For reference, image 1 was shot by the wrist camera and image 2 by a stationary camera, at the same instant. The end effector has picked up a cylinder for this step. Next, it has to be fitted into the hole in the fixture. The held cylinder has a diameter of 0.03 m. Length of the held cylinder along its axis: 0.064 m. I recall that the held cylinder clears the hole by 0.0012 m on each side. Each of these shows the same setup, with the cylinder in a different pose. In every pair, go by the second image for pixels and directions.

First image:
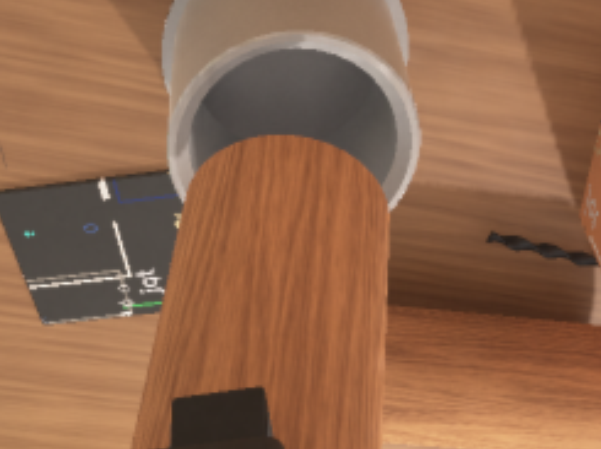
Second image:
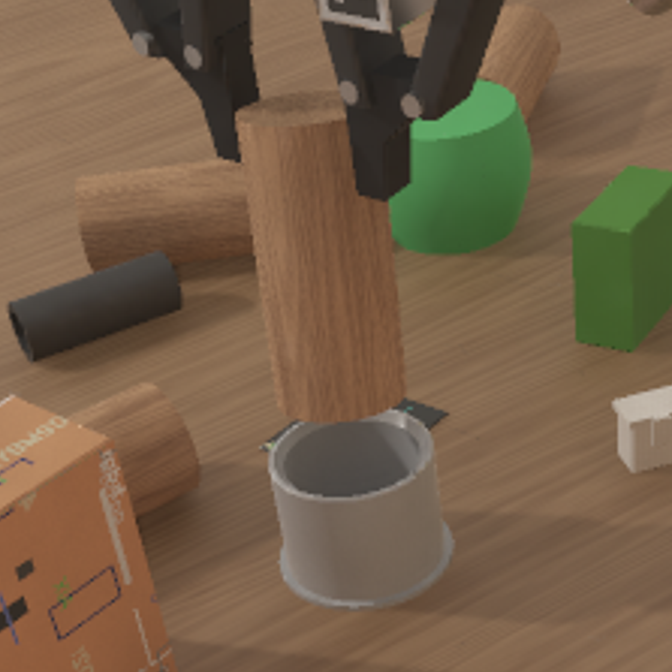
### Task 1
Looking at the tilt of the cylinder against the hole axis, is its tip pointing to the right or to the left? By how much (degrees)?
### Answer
left, 2°

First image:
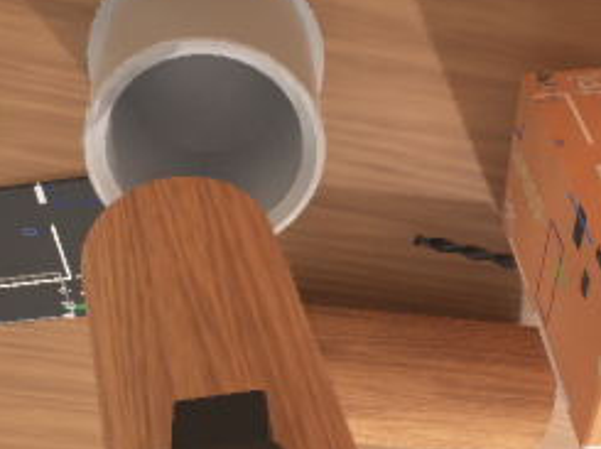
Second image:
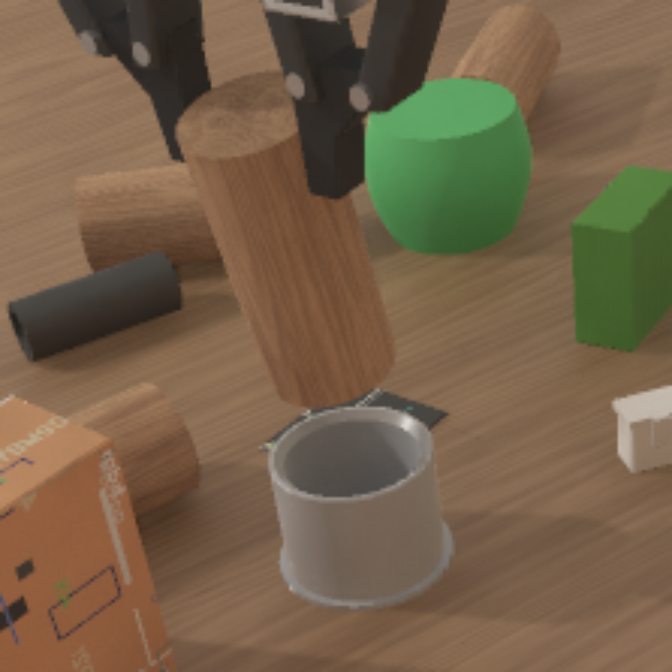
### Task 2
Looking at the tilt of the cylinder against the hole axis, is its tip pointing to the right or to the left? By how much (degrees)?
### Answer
right, 8°

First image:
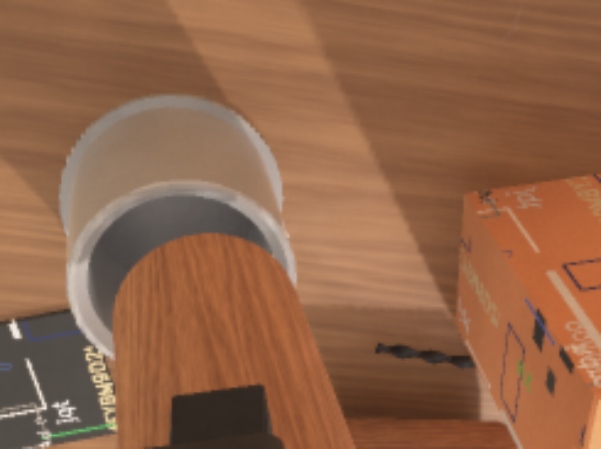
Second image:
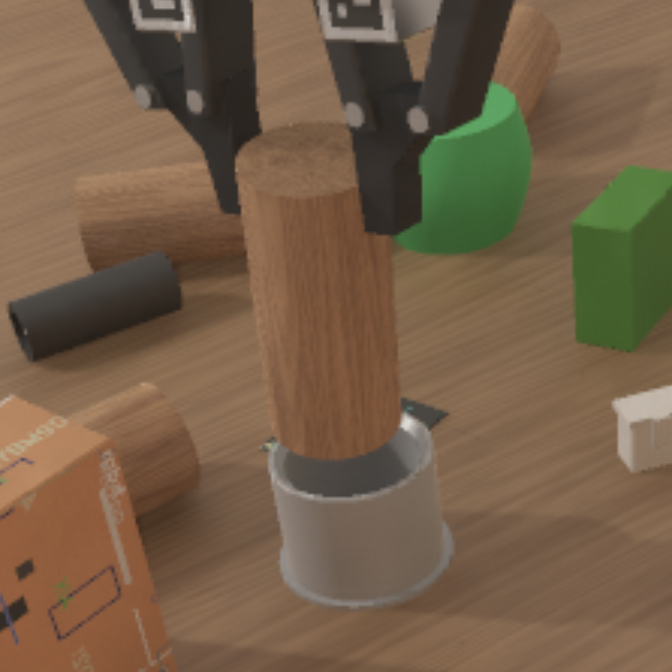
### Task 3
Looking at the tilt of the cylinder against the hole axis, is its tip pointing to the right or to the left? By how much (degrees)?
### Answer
left, 3°

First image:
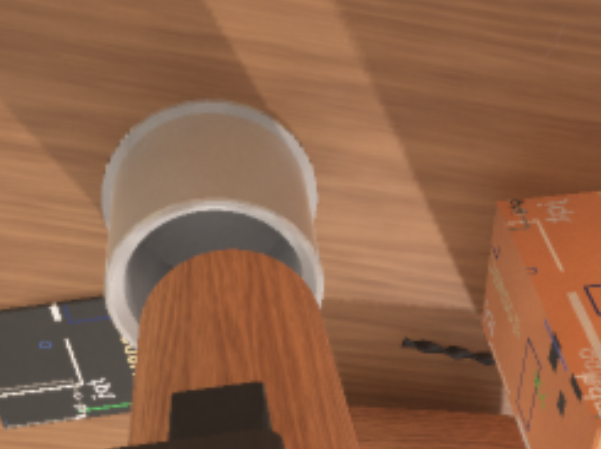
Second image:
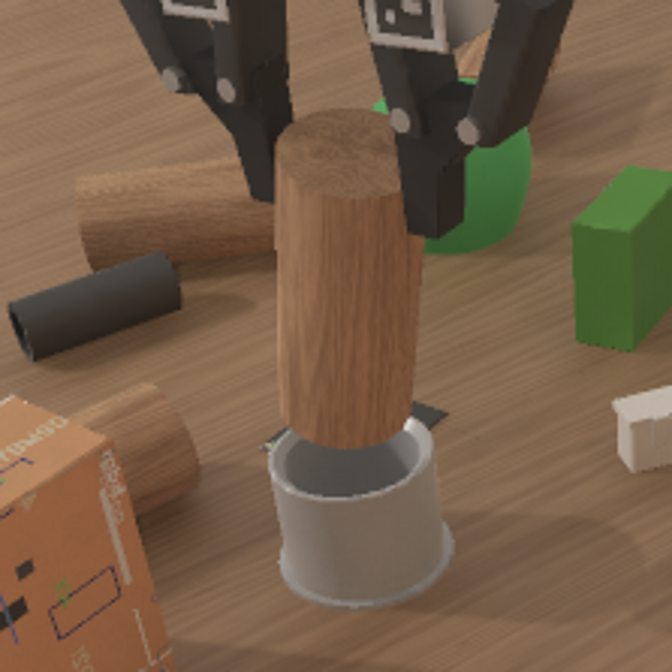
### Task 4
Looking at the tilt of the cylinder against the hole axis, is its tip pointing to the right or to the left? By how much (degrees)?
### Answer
left, 8°

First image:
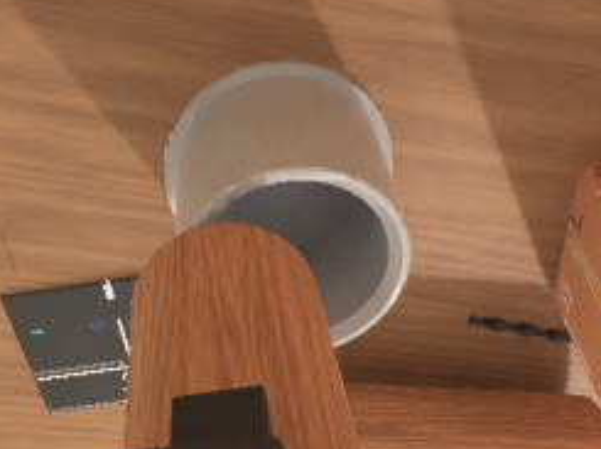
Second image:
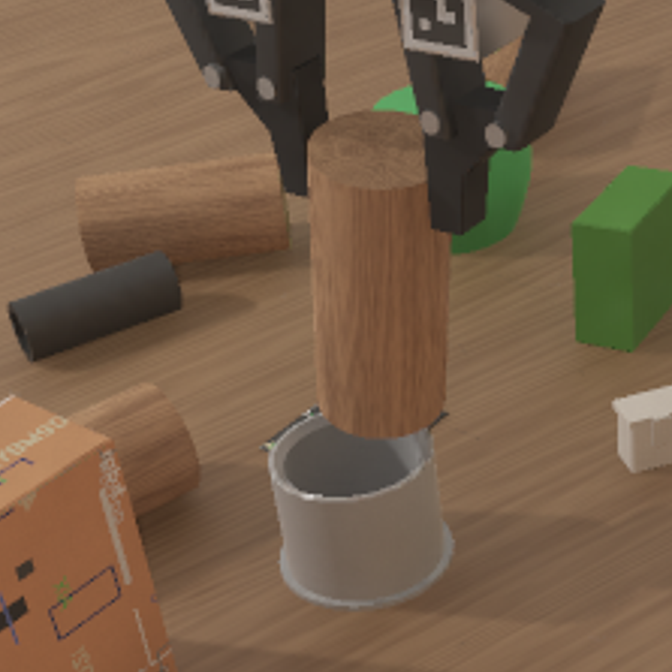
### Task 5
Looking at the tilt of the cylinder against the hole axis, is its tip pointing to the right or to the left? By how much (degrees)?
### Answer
left, 6°
